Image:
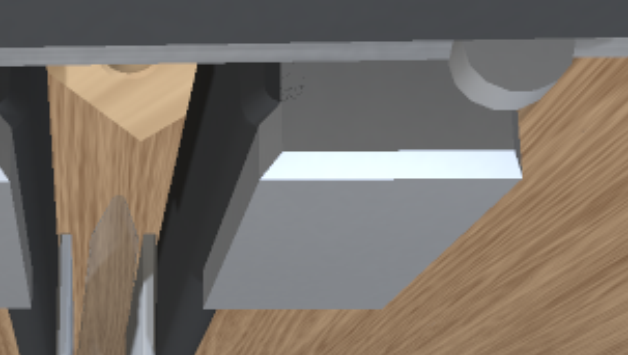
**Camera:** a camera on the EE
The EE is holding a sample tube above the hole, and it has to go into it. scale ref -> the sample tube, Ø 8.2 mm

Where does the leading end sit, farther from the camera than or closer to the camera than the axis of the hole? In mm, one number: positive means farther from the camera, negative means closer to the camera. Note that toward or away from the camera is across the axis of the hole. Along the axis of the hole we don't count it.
5.2
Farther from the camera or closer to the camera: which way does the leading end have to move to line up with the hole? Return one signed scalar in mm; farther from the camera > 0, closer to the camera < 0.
-5.2
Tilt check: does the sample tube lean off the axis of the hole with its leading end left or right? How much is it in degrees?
4° right
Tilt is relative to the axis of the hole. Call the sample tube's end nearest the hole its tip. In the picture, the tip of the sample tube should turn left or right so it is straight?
left
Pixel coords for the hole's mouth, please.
[130, 55]
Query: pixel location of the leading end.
[119, 198]
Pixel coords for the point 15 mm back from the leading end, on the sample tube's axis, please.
[110, 281]
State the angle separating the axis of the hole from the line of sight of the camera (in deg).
49
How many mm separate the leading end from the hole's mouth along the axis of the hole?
22.6 mm
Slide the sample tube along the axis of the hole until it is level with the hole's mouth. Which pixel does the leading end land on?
[123, 78]
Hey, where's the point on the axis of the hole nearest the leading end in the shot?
[126, 180]
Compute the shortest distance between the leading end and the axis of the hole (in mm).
5.4
